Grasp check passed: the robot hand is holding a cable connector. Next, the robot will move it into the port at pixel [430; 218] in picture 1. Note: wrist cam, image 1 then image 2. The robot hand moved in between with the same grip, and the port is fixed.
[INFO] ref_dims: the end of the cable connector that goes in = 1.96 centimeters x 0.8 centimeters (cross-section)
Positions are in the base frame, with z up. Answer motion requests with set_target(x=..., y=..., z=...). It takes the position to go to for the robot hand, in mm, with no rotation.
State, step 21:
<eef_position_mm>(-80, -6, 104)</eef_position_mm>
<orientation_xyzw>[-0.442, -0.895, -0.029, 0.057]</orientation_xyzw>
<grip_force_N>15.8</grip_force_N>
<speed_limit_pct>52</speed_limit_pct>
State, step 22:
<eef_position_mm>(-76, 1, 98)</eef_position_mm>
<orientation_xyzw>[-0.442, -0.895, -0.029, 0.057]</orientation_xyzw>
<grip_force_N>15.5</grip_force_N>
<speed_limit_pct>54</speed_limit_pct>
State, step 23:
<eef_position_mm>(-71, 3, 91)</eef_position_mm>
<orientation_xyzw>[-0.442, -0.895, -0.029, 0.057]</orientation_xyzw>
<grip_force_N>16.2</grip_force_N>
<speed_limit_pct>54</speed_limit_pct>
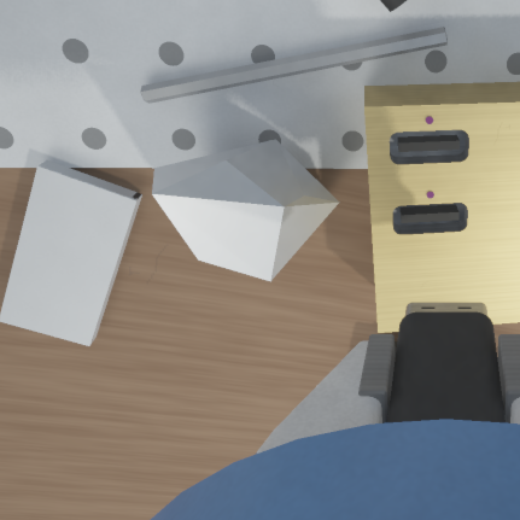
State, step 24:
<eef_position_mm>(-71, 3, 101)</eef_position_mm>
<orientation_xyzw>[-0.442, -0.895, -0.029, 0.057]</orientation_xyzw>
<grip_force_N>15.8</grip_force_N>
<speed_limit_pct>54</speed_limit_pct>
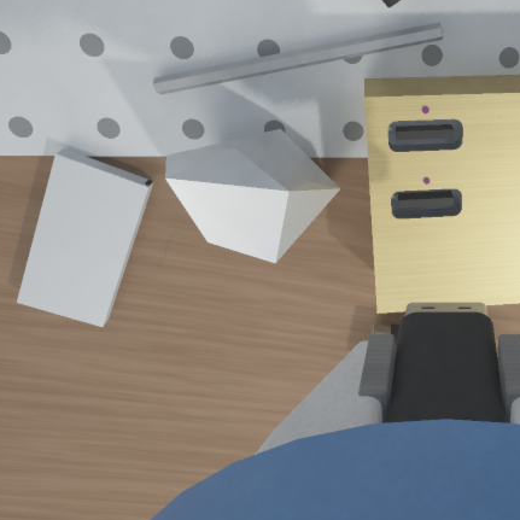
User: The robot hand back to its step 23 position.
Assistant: set_target(x=-71, y=3, z=91)
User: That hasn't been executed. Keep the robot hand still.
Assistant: set_target(x=-71, y=3, z=101)
